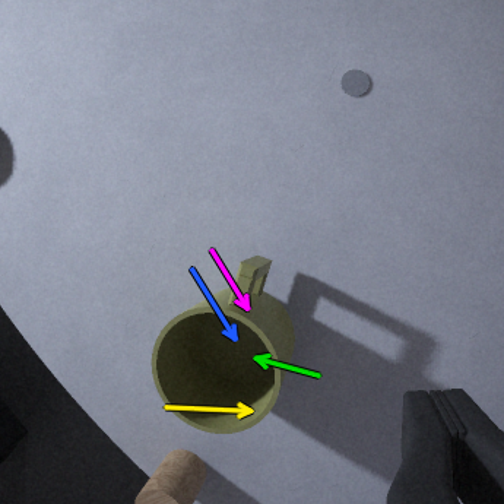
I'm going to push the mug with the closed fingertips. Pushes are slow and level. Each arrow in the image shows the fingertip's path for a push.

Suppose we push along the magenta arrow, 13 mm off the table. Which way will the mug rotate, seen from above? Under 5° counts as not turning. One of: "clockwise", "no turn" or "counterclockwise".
clockwise
